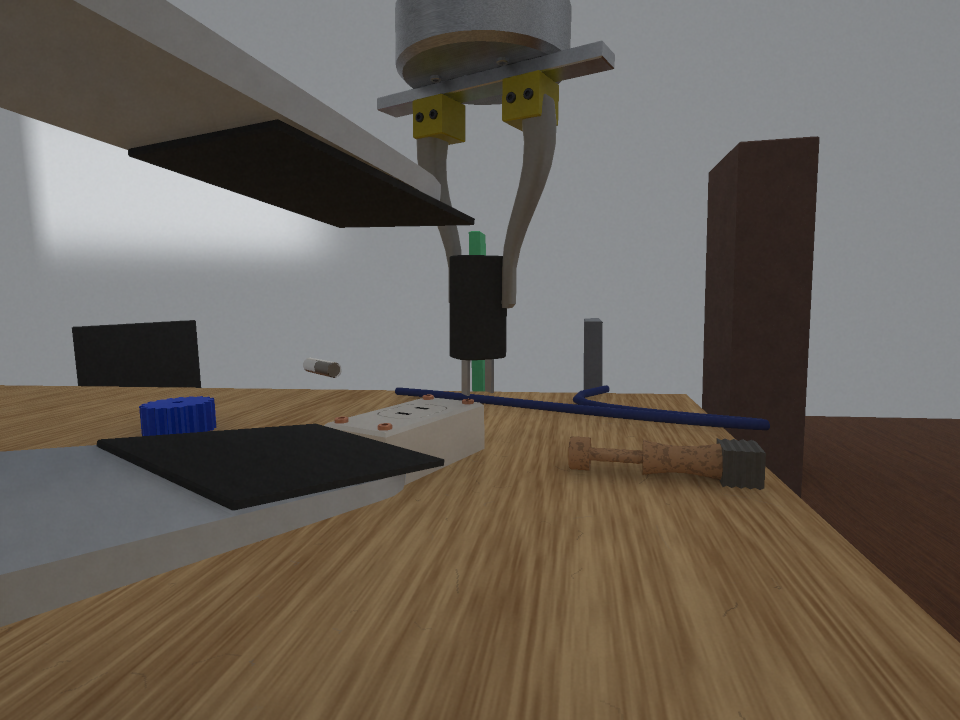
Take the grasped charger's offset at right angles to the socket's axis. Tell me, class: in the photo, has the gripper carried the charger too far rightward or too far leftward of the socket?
It has carried it too far rightward.

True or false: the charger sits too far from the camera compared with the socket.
True
